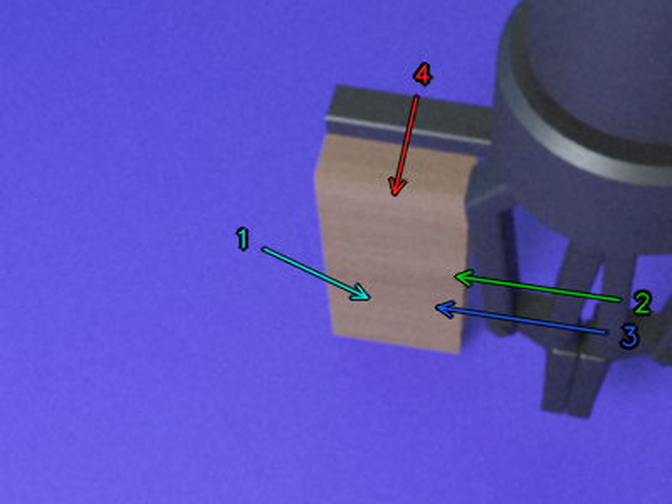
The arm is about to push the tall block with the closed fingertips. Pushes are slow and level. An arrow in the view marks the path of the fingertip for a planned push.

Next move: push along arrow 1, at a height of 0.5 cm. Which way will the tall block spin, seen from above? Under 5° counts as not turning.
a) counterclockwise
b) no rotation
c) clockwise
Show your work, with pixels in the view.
The push goes from (263, 248) to (366, 297).
In the view, it goes mostly right.
The center of mass is at (398, 249). Projected to the push's height, it's at (400, 314).
The push's line passes through the center of mass.
Pushing right, through the center of mass, slides it with almost no turn.
Answer: b
